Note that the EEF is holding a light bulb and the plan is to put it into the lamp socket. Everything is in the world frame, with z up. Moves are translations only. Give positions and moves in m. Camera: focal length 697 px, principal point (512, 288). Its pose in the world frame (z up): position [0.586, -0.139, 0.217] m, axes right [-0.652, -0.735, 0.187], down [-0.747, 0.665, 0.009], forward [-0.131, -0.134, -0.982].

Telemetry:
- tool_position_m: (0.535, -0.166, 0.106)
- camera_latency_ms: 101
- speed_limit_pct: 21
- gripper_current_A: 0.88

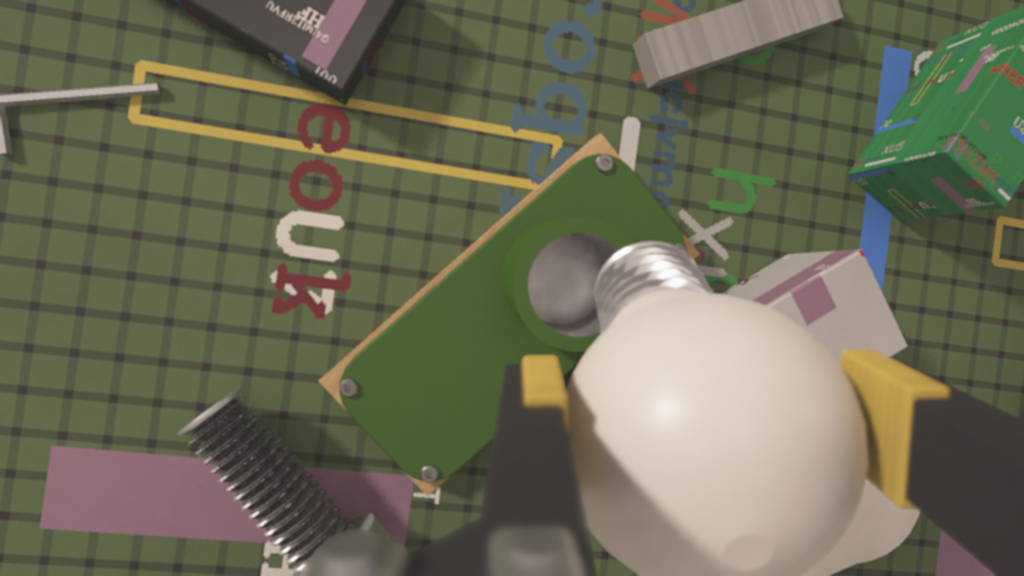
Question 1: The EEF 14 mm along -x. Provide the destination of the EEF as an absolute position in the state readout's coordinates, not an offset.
(0.521, -0.166, 0.106)
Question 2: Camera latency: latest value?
101 ms
